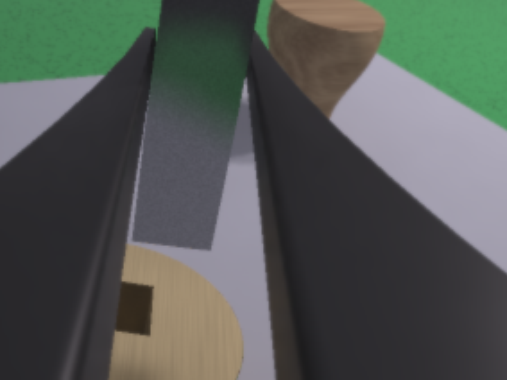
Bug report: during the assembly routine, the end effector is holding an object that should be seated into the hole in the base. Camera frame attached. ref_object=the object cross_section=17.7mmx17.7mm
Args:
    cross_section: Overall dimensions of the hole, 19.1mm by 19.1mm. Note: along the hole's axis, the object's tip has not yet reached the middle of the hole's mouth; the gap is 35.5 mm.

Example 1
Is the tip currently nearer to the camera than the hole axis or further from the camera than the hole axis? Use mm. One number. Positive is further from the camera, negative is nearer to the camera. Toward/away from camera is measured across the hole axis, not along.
-3

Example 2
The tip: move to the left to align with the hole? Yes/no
Yes

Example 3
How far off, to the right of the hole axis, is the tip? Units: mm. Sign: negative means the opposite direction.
10

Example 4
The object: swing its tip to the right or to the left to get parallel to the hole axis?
Left

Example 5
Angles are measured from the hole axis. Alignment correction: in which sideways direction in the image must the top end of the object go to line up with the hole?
Right

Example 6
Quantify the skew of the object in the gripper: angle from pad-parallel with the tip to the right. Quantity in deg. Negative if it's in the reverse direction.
-7

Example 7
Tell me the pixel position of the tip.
(172, 224)

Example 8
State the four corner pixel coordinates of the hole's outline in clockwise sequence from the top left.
(86, 274), (153, 286), (150, 336), (76, 324)

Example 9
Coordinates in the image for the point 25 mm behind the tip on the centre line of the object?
(186, 137)

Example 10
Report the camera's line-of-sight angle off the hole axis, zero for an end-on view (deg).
42

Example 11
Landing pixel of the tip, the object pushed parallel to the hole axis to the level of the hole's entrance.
(151, 318)

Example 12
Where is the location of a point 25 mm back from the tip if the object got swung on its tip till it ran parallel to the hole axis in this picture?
(191, 138)
